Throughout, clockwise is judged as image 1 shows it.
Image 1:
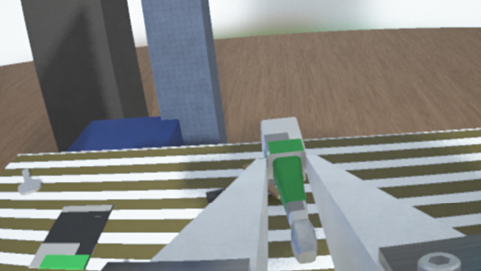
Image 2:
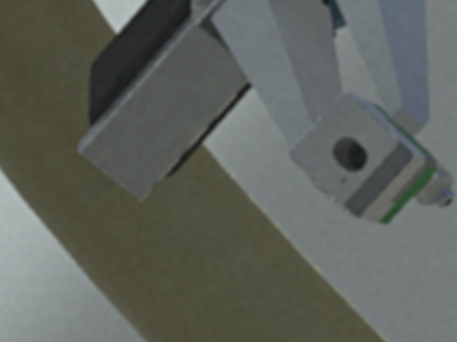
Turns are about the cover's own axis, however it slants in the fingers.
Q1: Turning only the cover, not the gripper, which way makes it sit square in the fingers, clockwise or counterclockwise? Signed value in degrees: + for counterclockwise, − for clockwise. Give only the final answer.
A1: +2

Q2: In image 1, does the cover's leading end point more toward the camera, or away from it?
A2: Away
